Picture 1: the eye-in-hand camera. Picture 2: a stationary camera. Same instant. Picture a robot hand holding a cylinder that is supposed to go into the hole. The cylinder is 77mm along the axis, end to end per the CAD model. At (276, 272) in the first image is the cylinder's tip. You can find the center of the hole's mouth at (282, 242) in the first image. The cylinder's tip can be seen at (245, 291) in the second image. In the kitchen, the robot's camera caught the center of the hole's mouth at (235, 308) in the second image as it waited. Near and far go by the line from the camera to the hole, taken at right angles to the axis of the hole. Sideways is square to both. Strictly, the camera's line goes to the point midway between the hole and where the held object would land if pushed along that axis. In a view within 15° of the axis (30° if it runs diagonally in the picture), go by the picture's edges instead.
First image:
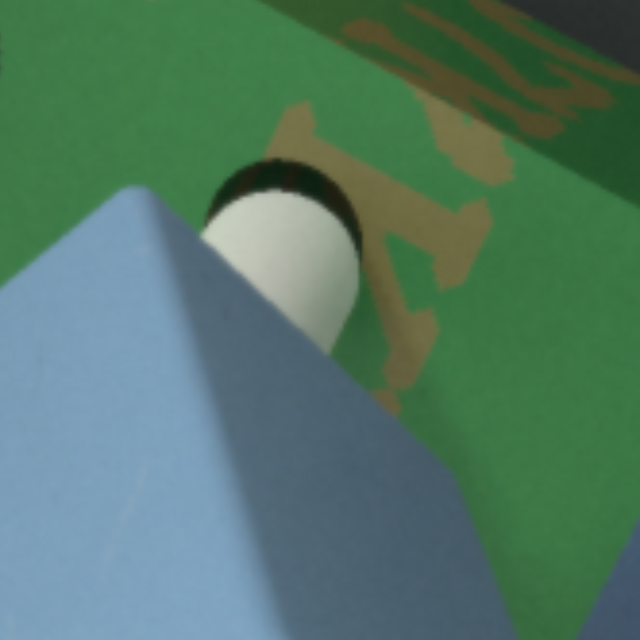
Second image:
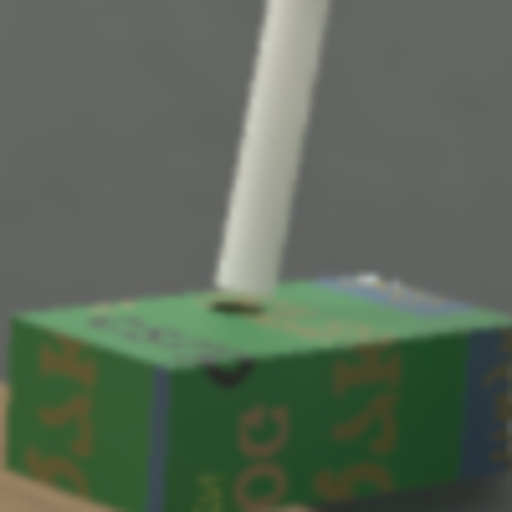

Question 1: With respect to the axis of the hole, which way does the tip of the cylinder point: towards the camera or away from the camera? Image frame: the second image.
Towards

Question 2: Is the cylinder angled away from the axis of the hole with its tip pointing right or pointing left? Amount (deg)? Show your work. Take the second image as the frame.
Tip at (245, 291)
30 mm back along its center line: (282, 93)
If it were straight, that would be at (256, 93)
The difference has a component of 25.9 px right
At about 6.74 px/mm, that's 25.9 / 6.74 = 3.8 mm
Its rear end leans asin(3.8 / 30) = 7° that way, so its tip points left
Final answer: Left, 7°

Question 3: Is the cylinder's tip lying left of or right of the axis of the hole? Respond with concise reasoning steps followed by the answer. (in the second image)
Tip at (245, 291), hole at (235, 308)
Gap along the axis ≈ 2.6 mm
Pushed straight in, it lands at (244, 309)
Its miss has a component of 8.3 px right
Scale that way ≈ 6.69 px/mm
Offset = 8.3 / 6.69 = 1.2 mm
Final answer: Right
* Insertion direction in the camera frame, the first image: [0.45, -0.19, 0.87]
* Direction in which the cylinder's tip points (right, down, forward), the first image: [0.24, -0.24, 0.94]
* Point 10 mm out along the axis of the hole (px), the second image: (239, 243)
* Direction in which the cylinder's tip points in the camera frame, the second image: [-0.18, 0.98, 0.06]
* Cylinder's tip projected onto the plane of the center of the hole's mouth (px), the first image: (294, 262)
